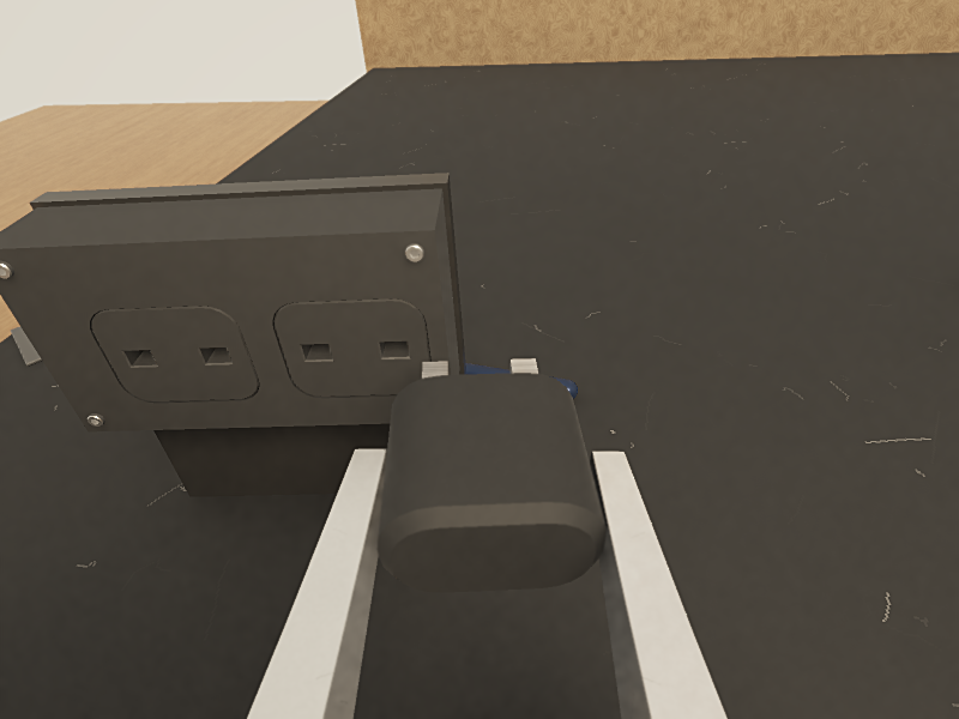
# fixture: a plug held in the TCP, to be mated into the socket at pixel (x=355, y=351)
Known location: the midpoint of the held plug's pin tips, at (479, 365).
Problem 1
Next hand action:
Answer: Swing the plug's back end 4 degrees left, pivoting on its tip. Turn it 3 degrees counterclockwise, as seen from its back end. Shift the plug 32.9 mm left and 13.6 mm to the far side. Then slide it straight in.
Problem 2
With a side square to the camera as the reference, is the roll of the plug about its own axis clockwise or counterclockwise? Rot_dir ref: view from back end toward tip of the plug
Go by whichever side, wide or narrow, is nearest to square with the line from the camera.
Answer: clockwise
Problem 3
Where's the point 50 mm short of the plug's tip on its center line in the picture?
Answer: (491, 532)
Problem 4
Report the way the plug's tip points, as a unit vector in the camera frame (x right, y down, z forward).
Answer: [-0.05, -0.61, 0.79]
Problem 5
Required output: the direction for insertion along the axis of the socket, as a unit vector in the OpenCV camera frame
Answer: [0.02, -0.61, 0.79]
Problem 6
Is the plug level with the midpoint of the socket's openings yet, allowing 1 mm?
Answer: no
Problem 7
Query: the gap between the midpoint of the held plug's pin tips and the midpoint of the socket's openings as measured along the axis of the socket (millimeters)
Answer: 13.9 mm
